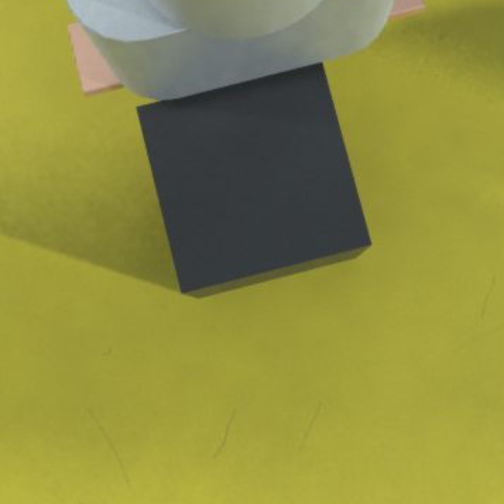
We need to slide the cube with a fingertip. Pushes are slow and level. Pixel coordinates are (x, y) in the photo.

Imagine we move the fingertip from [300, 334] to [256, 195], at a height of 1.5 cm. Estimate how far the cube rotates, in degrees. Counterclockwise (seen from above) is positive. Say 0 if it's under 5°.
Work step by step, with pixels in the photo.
In the photo, it goes mostly up.
The center of mass is at [255, 189]. Projected to the push's height, it's at [256, 195].
The push's line passes through the center of mass.
Pushing up, through the center of mass, slides it with almost no turn.
Answer: 0
